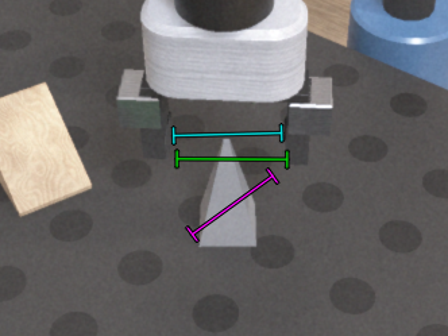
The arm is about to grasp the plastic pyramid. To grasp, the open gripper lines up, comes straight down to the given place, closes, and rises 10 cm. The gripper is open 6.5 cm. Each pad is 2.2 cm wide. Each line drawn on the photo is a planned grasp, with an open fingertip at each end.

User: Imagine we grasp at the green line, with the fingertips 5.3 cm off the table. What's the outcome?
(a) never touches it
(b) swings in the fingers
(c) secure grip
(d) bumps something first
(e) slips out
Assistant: c
